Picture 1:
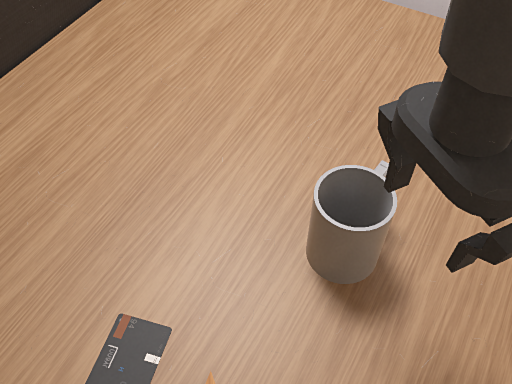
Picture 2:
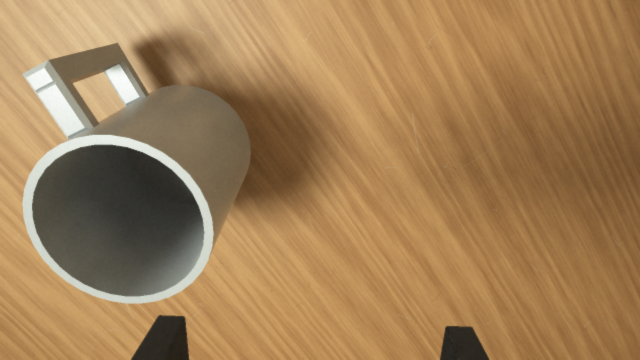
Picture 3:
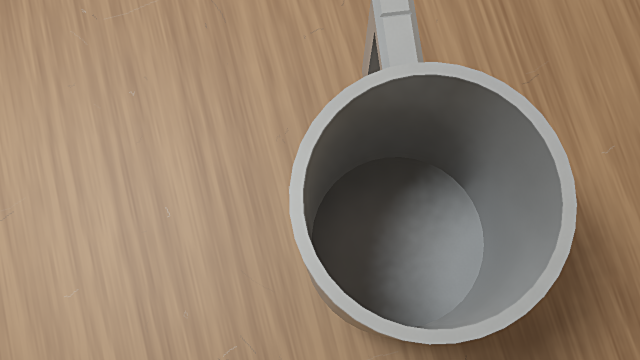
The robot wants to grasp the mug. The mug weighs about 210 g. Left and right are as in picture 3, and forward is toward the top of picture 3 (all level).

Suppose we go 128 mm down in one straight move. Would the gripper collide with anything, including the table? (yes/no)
yes
